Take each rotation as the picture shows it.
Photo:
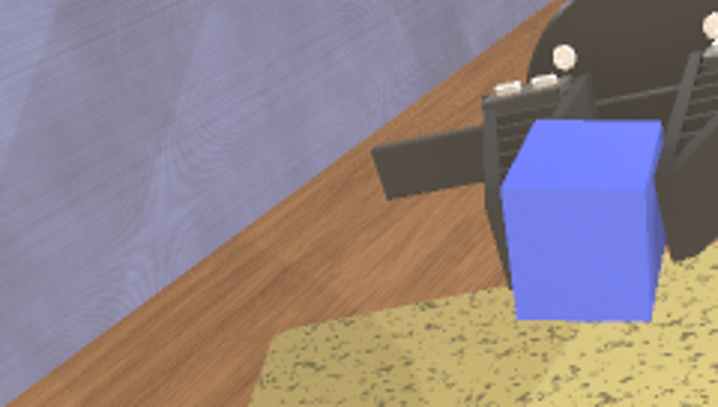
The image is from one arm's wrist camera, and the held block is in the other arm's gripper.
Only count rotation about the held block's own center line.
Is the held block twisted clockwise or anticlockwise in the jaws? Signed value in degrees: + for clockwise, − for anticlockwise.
+11.4
